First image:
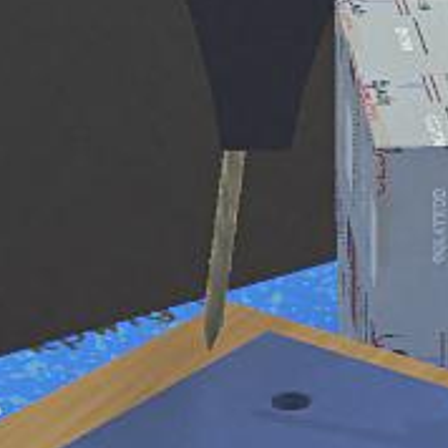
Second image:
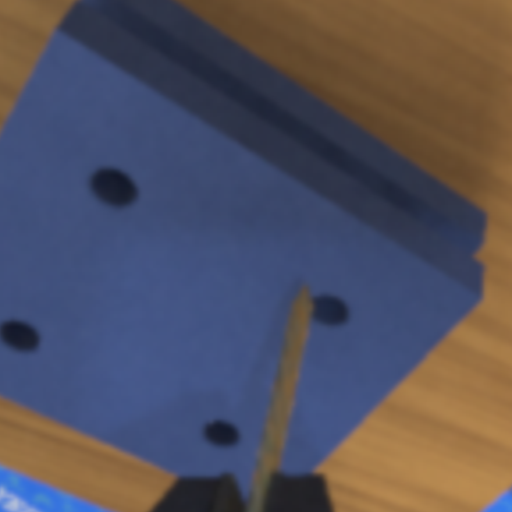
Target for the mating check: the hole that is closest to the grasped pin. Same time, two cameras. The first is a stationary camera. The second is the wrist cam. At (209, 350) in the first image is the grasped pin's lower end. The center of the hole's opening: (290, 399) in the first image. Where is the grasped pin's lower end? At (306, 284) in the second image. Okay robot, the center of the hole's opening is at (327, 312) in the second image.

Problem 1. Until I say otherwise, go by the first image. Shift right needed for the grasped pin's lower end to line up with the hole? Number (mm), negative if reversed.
9.4
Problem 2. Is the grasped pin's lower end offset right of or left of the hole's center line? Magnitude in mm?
Left, 9.4 mm
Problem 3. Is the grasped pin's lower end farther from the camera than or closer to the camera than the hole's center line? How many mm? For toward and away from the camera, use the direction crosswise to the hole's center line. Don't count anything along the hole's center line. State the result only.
Closer, 0.3 mm
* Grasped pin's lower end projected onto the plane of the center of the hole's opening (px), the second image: (315, 249)
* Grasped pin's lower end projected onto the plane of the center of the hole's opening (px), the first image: (211, 402)
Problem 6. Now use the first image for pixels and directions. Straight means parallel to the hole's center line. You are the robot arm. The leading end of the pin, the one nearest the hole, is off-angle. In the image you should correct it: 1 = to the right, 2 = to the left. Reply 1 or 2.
1
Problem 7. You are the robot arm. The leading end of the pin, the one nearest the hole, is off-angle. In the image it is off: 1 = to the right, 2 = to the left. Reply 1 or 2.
2
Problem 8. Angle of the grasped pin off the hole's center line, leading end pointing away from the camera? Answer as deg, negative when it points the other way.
2
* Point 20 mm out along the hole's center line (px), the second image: (305, 420)
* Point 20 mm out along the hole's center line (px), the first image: (287, 246)
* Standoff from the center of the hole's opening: 7.0 mm
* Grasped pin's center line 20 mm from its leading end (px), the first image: (229, 195)
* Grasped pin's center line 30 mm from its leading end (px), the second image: (260, 499)
